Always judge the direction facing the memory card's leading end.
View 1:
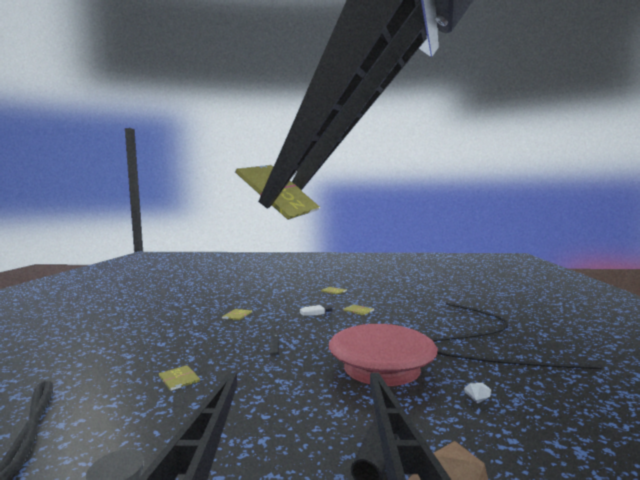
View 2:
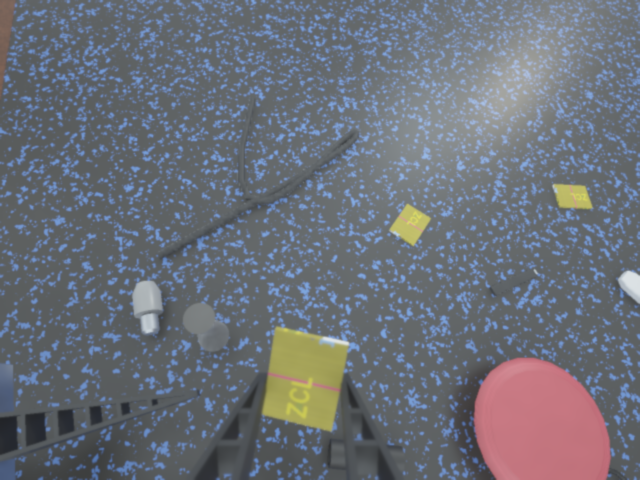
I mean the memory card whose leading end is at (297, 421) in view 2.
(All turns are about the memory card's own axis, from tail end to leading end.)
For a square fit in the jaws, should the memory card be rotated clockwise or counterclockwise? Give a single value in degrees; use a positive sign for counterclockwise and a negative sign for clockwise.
-8
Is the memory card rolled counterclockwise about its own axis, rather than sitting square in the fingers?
yes
